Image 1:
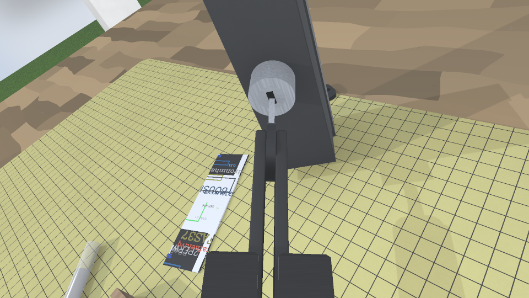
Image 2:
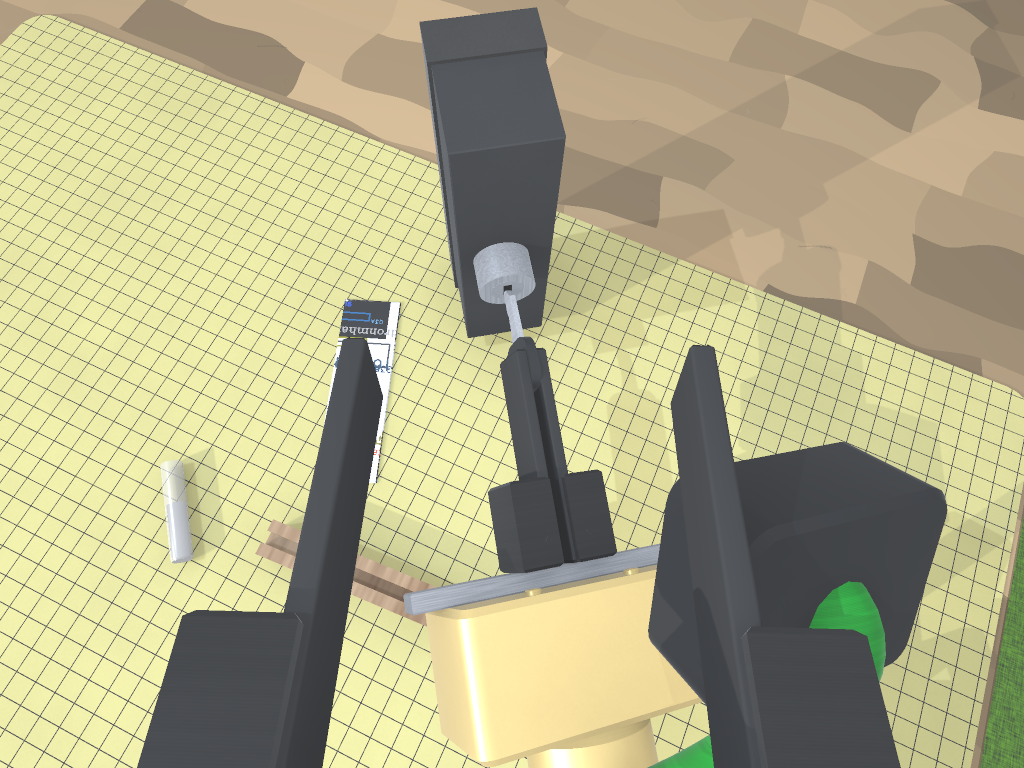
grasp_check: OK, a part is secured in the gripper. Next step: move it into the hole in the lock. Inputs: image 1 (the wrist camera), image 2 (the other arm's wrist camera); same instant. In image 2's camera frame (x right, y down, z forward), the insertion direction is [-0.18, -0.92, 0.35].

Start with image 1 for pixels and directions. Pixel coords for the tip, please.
(272, 99)
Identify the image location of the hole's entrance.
(271, 98)
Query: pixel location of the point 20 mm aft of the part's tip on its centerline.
(271, 133)
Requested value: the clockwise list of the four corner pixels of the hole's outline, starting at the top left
(265, 92), (272, 90), (277, 103), (270, 104)
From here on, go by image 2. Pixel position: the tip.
(507, 291)
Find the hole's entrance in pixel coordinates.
(507, 289)
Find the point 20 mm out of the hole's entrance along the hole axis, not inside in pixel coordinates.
(517, 339)
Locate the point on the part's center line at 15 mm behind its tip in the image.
(515, 329)
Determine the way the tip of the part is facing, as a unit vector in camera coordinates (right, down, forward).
[-0.20, -0.94, 0.28]
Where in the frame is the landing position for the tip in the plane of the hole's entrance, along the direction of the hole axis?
(507, 290)
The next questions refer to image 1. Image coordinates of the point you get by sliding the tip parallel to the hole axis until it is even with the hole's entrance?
(272, 99)
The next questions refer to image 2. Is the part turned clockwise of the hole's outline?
Yes.
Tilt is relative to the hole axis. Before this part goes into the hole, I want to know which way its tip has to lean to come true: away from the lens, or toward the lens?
Away from the lens
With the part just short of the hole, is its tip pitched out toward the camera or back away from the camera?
Out toward the camera
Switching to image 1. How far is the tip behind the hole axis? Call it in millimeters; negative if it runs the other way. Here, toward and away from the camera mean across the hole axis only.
1
